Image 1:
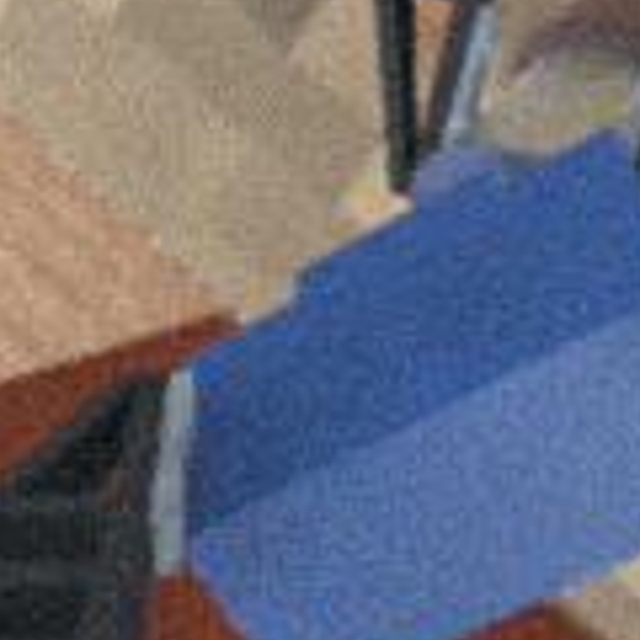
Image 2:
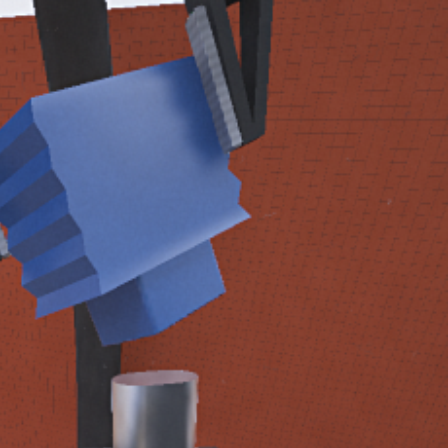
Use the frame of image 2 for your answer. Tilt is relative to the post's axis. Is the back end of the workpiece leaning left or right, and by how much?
Left, 21°
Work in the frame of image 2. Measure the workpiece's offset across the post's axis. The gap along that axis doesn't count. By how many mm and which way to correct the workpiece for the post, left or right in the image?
1.4 mm left
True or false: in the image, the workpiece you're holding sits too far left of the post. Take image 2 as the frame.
False
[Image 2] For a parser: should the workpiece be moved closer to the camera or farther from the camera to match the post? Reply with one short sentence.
It should be moved closer to the camera.
